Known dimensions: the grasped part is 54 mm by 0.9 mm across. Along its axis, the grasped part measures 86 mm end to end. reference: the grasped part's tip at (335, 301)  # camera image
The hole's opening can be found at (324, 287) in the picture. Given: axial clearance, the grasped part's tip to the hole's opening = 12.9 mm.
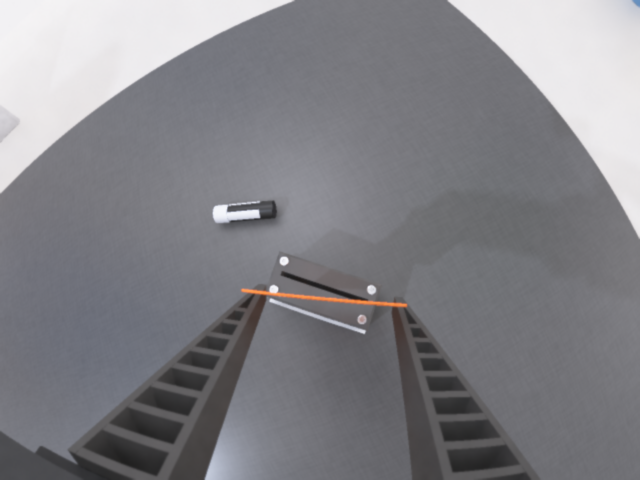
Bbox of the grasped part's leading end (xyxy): [291, 296, 380, 305]
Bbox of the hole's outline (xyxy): [280, 270, 368, 304]
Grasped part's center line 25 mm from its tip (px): (333, 300)
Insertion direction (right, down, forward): [0.04, 0.24, 0.97]
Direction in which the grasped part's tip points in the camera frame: [0.10, 0.19, 0.98]
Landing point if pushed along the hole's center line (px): (335, 302)
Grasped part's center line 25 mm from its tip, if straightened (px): (336, 297)
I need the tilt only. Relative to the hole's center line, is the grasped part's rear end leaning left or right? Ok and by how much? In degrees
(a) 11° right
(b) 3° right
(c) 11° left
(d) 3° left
d
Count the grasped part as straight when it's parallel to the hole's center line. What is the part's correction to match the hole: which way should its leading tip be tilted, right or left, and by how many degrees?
Left, 3 degrees
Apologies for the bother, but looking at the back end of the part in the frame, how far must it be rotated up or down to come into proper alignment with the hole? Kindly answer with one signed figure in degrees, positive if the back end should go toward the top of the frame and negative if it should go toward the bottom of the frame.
+3°
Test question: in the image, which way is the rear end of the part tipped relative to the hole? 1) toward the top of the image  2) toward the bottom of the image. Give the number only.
2
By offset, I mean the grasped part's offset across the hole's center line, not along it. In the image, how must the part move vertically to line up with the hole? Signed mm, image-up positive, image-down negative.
+9.2 mm
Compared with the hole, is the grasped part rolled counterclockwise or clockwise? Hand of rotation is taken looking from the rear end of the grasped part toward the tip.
Counterclockwise
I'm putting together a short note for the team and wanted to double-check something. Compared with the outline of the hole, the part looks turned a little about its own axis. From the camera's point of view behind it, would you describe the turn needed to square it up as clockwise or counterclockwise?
Clockwise
